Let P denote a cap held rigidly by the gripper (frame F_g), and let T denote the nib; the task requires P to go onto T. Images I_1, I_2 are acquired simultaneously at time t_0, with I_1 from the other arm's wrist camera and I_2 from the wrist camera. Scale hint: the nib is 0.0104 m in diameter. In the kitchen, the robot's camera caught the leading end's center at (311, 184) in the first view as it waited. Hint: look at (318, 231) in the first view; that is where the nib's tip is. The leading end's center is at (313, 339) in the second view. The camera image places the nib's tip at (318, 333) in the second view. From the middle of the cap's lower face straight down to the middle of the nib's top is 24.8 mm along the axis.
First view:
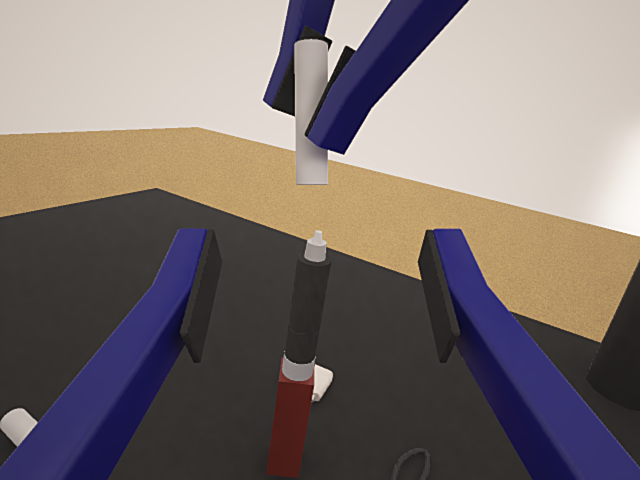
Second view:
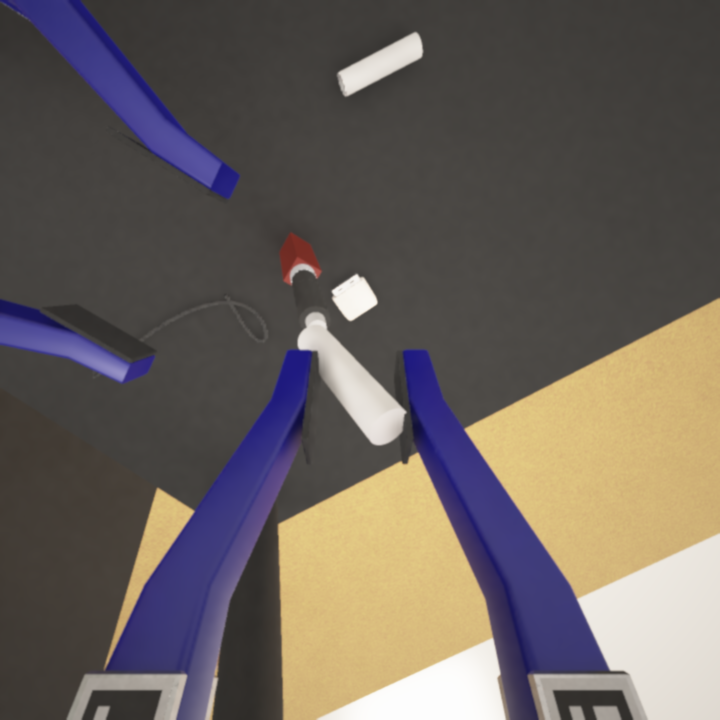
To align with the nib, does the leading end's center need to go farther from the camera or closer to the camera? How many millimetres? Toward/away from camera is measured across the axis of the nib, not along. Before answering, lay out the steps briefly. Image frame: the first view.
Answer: The first view: leading end at (311, 184), nib at (318, 231)
The second view: leading end at (313, 339), nib at (318, 333)
Let g be the gap along the axis, d the offset away from the first view's camera, and s the offset to the right in the first view
s ≈ -6.1 mm
In the first view it looks 19.4 mm out along the axis: 0.94 g + 0.35 d + 0.01 s = 19.4
In the second view it looks -2.9 mm across the axis (right is positive): 0.68 d - 0.73 s = -2.9
Solving: g = 24.7 mm, d = -10.8 mm
Answer: 10.8 mm farther
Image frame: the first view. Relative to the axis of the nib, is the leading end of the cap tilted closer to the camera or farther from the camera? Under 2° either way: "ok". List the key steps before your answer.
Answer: If it were straight, the cap would be seen about 76° from end-on
It's seen about 90° from end-on
Its tail end leans 90 - 76 = 14° farther from the camera, so its leading end points closer to the camera
Answer: Closer
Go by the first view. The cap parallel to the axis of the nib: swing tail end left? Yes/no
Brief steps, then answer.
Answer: Leading end at (311, 184)
50 mm back along its center line: (311, 62)
If it were straight, that would be at (329, 58)
The difference has a component of 18.7 px left
At about 2.51 px/mm, that's 18.7 / 2.51 = 7.5 mm
Its tail end leans asin(7.5 / 50) = 9° that way, so its leading end points right
Answer: No
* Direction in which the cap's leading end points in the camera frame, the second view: [-0.49, -0.50, 0.71]
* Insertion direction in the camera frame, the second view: [-0.22, -0.54, 0.81]
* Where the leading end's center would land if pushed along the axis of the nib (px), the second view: (306, 313)
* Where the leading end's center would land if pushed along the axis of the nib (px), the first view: (304, 237)
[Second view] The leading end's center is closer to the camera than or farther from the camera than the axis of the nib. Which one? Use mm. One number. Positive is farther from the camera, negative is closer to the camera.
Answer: -11.9
